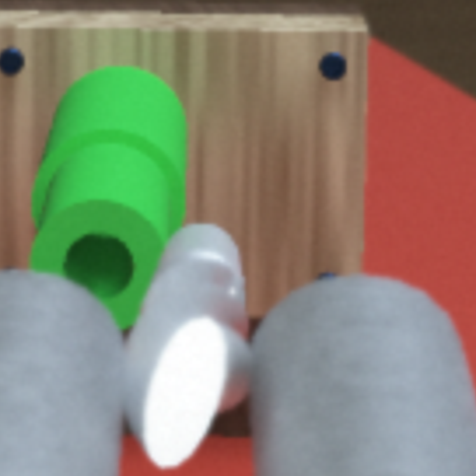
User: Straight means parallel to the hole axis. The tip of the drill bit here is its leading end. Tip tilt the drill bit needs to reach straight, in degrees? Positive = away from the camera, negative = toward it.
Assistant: -17°
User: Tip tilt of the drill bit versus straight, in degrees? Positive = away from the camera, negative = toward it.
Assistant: +17°
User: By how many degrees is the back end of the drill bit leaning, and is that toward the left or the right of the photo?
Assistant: 2°, toward the left.
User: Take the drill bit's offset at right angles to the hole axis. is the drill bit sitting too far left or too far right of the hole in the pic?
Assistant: too far right
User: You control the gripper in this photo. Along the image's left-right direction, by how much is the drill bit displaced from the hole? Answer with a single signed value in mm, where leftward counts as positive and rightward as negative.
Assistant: -12 mm
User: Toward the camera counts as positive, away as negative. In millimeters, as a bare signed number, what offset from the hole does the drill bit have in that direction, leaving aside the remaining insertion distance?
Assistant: 13
